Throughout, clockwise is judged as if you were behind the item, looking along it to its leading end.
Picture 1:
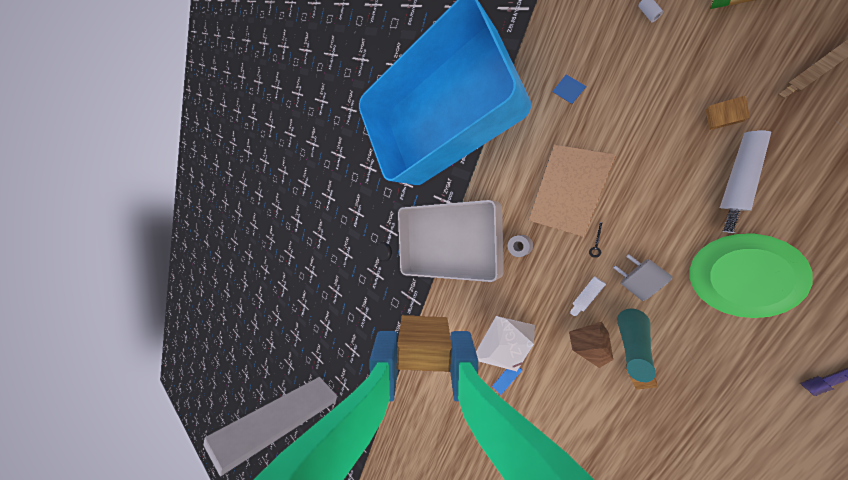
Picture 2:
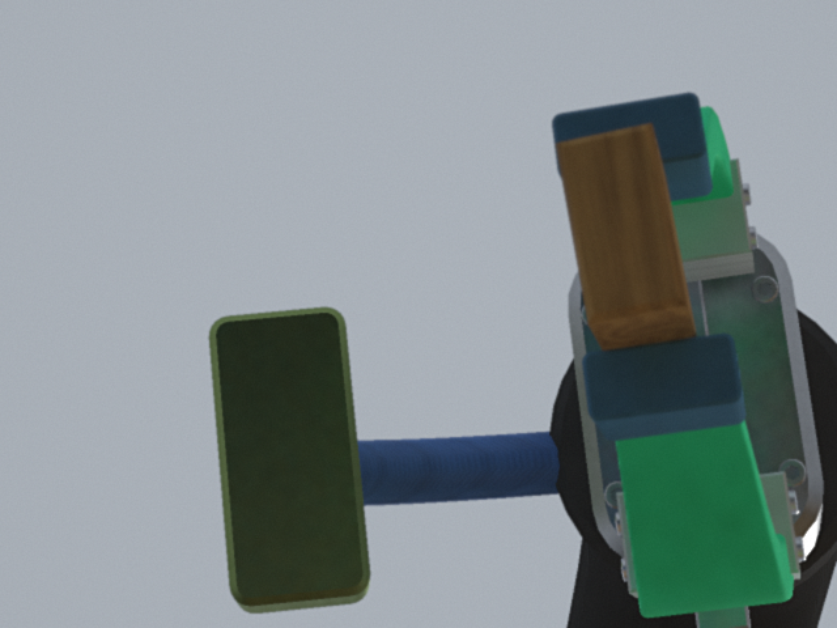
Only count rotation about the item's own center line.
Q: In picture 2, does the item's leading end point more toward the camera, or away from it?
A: Toward
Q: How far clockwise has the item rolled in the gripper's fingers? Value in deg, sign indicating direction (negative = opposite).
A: 2.9
